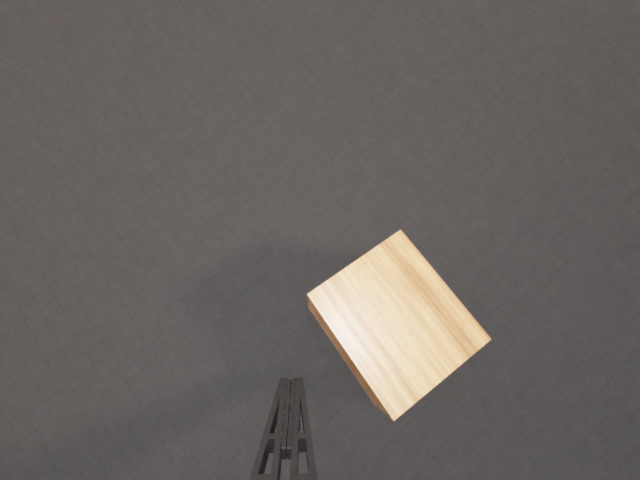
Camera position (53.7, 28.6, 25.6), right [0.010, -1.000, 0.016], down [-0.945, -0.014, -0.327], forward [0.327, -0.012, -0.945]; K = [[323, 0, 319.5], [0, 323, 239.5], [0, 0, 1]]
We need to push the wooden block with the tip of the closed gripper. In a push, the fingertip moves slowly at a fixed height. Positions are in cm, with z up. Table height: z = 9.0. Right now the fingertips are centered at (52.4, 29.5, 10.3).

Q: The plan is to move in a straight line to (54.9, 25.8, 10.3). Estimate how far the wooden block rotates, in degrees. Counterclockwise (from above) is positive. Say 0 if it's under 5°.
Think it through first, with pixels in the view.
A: The push goes from (291, 382) to (375, 326).
In the view, it goes mostly right.
The center of mass is at (386, 321). Projected to the push's height, it's at (382, 322).
The push's line passes through the center of mass.
Pushing right, through the center of mass, slides it with almost no turn.
Answer: 0
